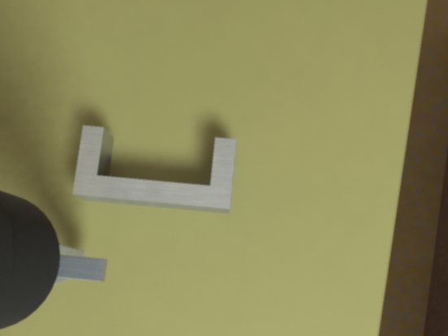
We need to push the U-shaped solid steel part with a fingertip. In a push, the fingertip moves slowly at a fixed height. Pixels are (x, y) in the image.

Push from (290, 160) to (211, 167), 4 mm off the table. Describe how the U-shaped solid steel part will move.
It slides along with almost no turn.
